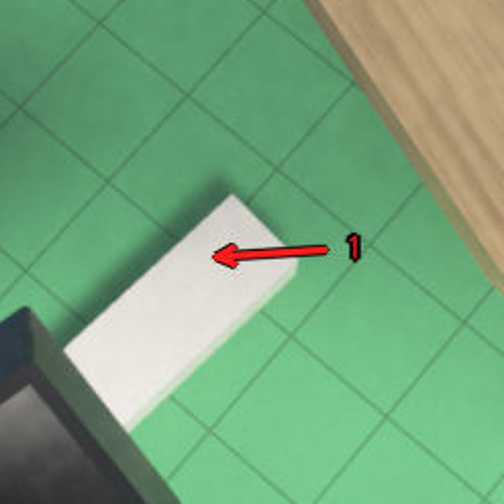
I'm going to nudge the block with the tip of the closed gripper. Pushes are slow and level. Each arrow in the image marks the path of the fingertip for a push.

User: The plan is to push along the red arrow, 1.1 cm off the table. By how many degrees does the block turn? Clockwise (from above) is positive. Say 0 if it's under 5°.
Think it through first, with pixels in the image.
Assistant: The push goes from (325, 249) to (217, 256).
In the image, it goes mostly left.
The center of mass is at (173, 321).
The push's line passes above the center of mass.
Pushing left, above the center of mass, turns it counterclockwise.
Answer: -15
